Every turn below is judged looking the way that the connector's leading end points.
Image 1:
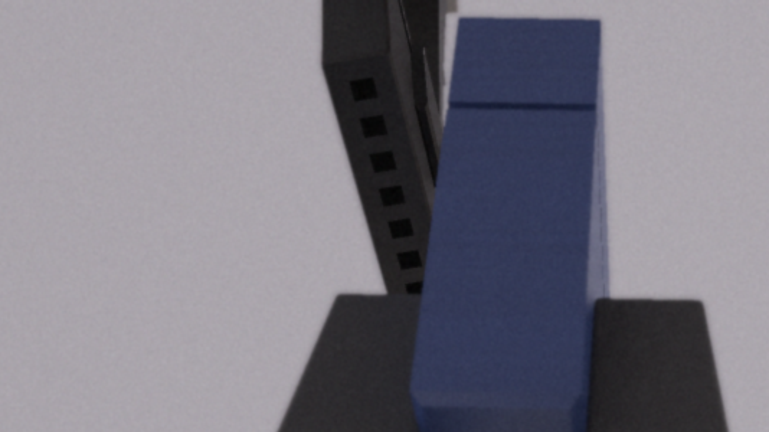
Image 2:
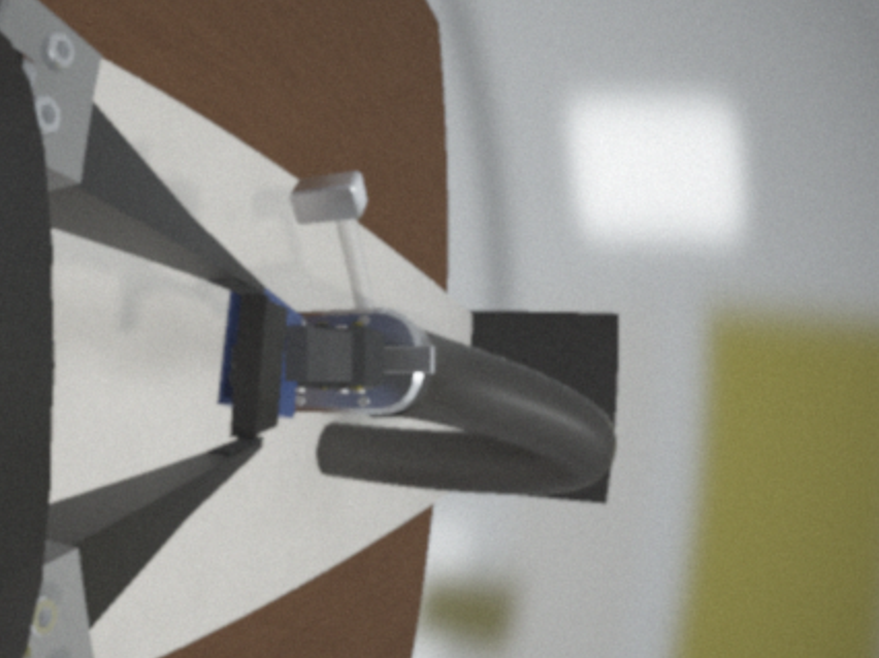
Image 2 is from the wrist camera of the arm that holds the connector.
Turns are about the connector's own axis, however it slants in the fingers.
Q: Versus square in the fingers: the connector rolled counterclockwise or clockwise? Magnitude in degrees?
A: 5° clockwise

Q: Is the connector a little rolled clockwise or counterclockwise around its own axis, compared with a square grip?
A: Clockwise
